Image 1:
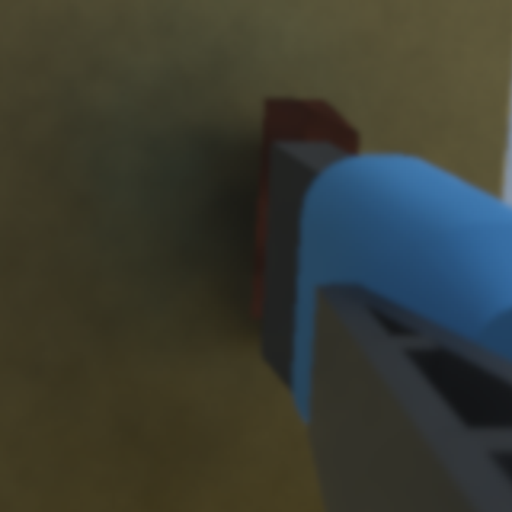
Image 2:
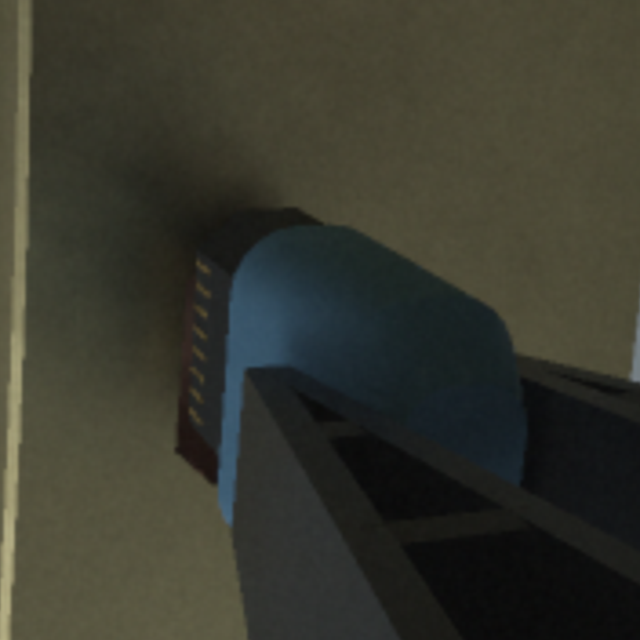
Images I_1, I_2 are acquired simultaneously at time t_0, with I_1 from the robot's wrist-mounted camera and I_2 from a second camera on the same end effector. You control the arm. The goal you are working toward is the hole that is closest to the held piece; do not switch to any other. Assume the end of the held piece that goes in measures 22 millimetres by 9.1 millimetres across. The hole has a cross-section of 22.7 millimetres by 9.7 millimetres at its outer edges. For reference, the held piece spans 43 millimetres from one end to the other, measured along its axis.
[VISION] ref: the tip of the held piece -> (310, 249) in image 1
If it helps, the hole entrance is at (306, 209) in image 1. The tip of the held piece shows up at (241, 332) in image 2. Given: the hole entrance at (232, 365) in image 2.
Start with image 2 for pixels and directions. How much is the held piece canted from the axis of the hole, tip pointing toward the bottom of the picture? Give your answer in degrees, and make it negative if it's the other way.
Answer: 0
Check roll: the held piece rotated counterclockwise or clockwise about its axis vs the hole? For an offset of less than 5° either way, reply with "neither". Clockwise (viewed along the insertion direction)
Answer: neither
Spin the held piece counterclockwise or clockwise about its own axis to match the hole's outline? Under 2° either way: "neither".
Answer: neither
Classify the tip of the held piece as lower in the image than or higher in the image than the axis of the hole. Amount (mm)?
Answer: higher, 4 mm
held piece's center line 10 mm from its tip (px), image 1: (349, 281)
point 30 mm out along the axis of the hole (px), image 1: (442, 310)
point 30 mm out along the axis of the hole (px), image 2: (362, 491)
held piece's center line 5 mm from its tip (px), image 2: (260, 349)
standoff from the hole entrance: 2 mm
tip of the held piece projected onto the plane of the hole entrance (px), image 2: (234, 327)
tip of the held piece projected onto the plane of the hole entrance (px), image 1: (304, 244)
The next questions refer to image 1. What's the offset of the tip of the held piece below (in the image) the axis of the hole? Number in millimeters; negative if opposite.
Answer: 4
